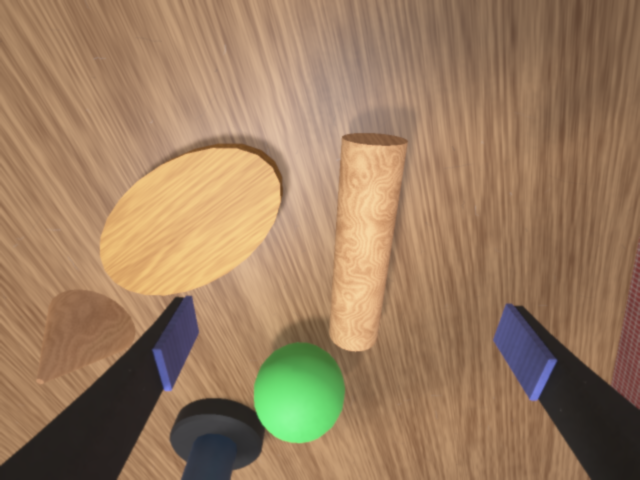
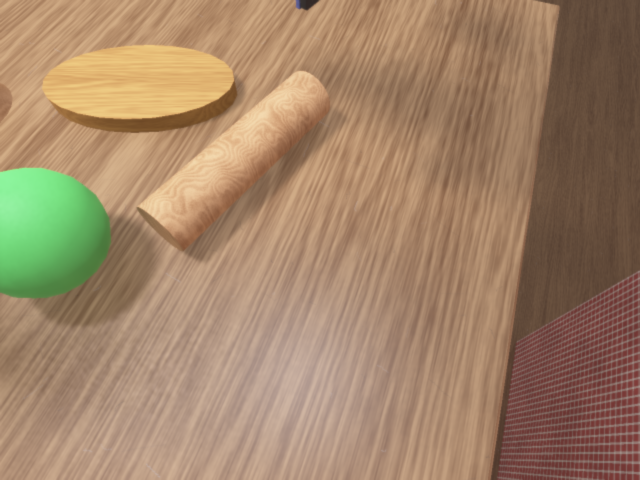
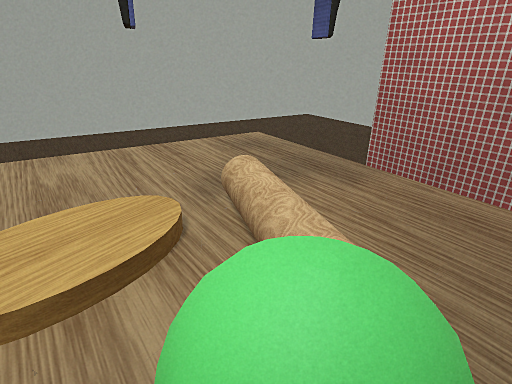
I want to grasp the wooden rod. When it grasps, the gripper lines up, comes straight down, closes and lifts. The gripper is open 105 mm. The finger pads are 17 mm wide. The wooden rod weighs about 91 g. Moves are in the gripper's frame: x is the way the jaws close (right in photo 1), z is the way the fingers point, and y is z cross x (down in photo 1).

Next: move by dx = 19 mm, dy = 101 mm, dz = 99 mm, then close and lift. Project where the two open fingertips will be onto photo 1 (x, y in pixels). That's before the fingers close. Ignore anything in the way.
(287, 332) and (426, 336)

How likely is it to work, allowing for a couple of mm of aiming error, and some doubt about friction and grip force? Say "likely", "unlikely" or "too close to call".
likely

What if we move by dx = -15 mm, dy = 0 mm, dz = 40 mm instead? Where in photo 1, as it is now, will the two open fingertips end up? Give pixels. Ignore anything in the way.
(193, 255) and (424, 261)

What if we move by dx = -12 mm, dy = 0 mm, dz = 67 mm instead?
(217, 229) and (417, 234)

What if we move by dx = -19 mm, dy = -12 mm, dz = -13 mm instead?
(110, 309) and (463, 318)

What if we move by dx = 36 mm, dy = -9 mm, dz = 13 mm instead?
(300, 274) and (584, 282)
